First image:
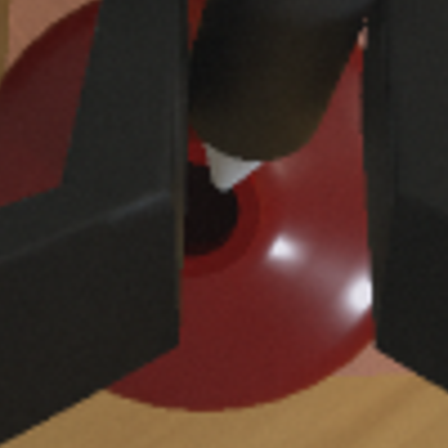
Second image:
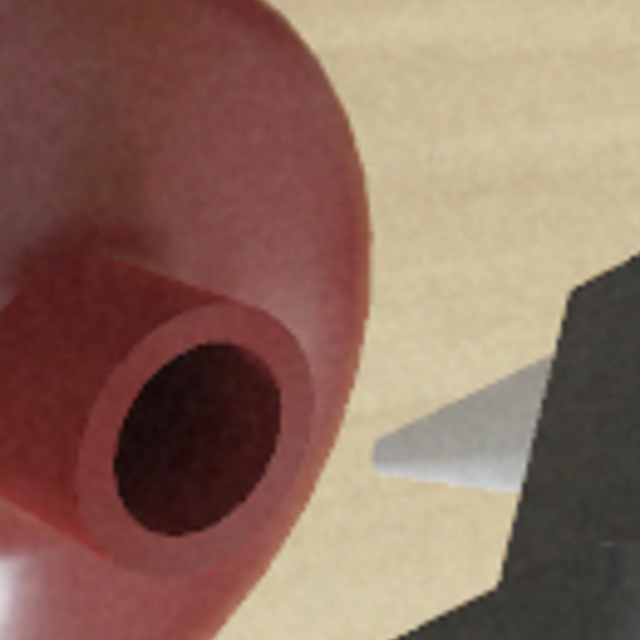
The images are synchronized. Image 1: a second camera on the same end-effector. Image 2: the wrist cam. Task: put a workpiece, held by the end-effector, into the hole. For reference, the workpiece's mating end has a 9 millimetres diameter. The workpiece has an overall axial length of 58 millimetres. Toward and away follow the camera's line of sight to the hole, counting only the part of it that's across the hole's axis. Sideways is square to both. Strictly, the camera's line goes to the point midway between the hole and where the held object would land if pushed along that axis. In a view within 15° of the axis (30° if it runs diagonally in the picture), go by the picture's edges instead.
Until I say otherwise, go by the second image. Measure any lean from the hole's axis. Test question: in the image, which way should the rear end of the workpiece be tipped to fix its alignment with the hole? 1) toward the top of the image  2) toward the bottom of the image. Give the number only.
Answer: 2
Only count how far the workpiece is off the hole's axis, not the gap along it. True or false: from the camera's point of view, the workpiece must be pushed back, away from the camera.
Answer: False
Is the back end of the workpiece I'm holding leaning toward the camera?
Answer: No.
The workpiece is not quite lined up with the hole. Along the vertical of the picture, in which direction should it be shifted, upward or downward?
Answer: Downward
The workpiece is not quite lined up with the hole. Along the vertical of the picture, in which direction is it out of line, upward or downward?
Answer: Upward
